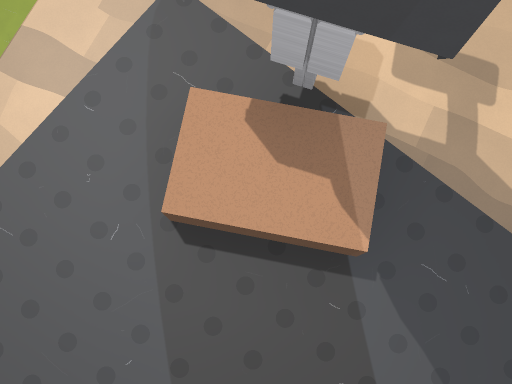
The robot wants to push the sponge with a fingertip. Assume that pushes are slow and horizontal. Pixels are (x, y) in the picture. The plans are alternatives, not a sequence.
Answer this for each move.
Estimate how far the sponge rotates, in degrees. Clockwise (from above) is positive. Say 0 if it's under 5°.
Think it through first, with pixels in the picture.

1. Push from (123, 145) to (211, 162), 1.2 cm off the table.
Center of mass: (275, 173)
The line of the push goes through the center of mass.
That leaves almost no lever to turn it.
Answer: 0

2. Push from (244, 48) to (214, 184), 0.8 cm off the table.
Center of mass: (275, 173)
Looking along the push, its line passes 2.9 cm right of the center of mass.
Pushing on the right turns it counterclockwise.
Answer: -38

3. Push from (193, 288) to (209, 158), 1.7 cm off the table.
Center of mass: (275, 173)
Looking along the push, its line passes 3.3 cm left of the center of mass.
Pushing on the left turns it clockwise.
Answer: 31

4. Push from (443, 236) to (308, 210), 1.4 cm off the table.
Center of mass: (275, 173)
Looking along the push, its line passes 1.6 cm left of the center of mass.
Pushing on the left turns it clockwise.
Answer: 12

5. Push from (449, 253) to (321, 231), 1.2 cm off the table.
Center of mass: (275, 173)
Looking along the push, its line passes 2.5 cm left of the center of mass.
Pushing on the left turns it clockwise.
Answer: 12

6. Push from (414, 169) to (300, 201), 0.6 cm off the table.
Center of mass: (275, 173)
Looking along the push, its line passes 1.6 cm left of the center of mass.
Pushing on the left turns it clockwise.
Answer: 14
